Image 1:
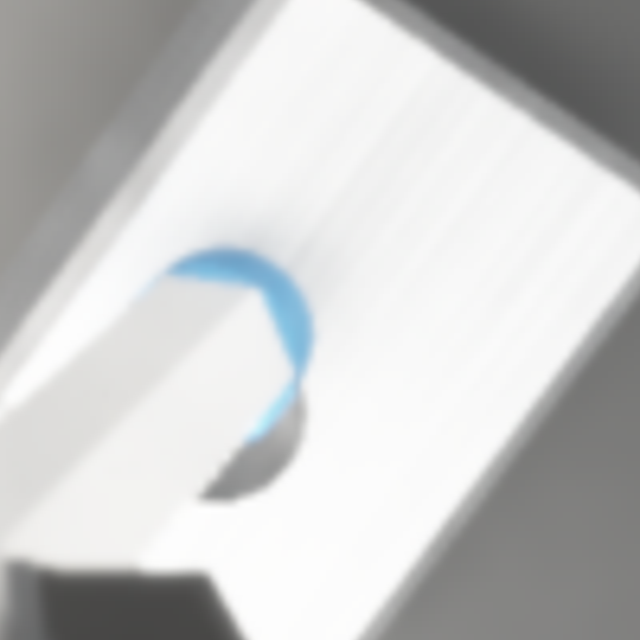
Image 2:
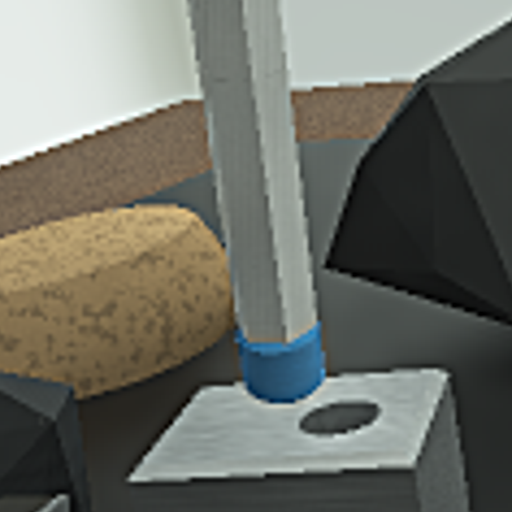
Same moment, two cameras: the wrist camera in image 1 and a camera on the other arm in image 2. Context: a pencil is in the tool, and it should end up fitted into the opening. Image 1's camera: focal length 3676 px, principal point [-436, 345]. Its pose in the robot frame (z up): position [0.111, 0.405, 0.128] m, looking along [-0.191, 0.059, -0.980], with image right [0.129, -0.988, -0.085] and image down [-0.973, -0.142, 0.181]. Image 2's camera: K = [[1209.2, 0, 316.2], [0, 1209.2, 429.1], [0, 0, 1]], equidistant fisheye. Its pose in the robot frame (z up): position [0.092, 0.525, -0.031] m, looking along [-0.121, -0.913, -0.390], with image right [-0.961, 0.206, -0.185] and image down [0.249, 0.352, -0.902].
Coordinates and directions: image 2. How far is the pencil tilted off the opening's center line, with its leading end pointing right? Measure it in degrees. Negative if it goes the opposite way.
-4
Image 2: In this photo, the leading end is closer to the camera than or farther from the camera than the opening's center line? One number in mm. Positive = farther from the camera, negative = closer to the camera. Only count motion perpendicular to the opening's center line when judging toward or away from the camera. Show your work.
Image 2: leading end at [285, 384], opening at [339, 417]
Image 1: leading end at [227, 332], opening at [216, 417]
Let g be the gap along the axis, d the offset away from image 2's camera, and s the offset to the right in image 2
s ≈ -6.2 mm
In image 2 it looks 5.5 mm out along the axis: 0.92 g + 0.38 d + 0.01 s = 5.5
In image 1 it looks 2.6 mm across the axis (right is positive): 0.77 d - 0.64 s = 2.6
Solving: g = 6.8 mm, d = -1.8 mm
Answer: -1.8
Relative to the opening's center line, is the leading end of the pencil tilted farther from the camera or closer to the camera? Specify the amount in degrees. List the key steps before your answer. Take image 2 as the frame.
If it were straight, the pencil would be seen about 69° from end-on
It's seen about 55° from end-on
Its back end leans 69 - 55 = 14° closer to the camera, so its leading end points farther from the camera
Answer: 14° farther
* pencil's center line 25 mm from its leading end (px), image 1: [149, 412]
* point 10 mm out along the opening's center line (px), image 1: [231, 451]
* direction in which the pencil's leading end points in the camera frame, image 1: [0.33, -0.17, 0.93]
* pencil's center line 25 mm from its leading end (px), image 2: [261, 213]
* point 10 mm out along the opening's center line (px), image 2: [326, 347]
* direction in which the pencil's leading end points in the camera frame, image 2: [0.10, 0.79, 0.60]
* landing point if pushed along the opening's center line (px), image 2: [295, 432]
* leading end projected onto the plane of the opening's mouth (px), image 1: [217, 312]
